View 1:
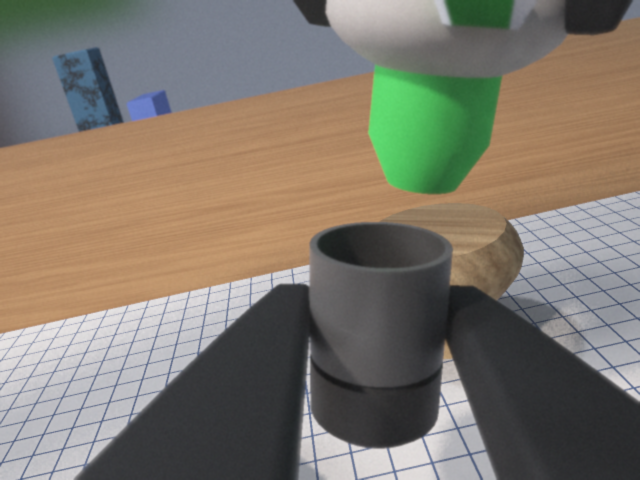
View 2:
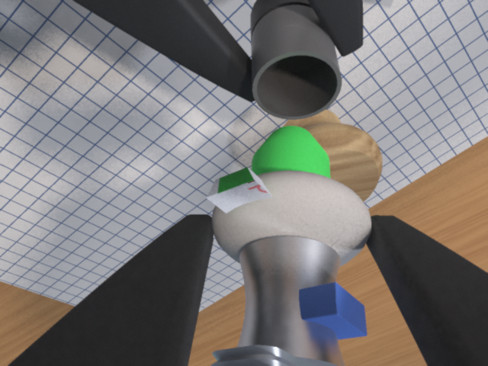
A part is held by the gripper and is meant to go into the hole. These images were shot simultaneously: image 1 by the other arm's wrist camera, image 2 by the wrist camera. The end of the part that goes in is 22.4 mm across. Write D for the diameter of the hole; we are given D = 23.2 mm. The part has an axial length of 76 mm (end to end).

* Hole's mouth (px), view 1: (380, 243)
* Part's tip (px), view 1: (421, 183)
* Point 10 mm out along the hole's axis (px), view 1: (382, 190)
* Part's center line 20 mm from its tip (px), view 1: (436, 76)
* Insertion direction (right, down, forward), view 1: [0.00, 0.94, 0.34]
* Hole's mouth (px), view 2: (296, 88)
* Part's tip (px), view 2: (290, 141)
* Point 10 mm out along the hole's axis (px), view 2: (299, 112)
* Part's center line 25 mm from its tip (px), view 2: (289, 210)
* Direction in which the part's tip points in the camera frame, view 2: [0.07, -0.80, 0.59]
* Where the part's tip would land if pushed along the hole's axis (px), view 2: (288, 120)
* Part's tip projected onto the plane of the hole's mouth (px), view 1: (419, 226)

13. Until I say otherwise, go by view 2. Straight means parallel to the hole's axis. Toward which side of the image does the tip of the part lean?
Right

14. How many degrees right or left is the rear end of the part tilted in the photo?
5° left.

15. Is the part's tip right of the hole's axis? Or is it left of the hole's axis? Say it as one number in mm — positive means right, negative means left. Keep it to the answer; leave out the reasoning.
-3.5

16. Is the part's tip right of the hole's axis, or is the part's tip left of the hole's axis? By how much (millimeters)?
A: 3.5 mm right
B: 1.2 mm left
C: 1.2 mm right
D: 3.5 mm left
D

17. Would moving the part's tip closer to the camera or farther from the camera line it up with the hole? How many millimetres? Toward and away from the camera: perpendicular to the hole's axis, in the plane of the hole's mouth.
12.8 mm closer

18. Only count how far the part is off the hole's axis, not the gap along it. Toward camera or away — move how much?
12.8 mm toward the camera.
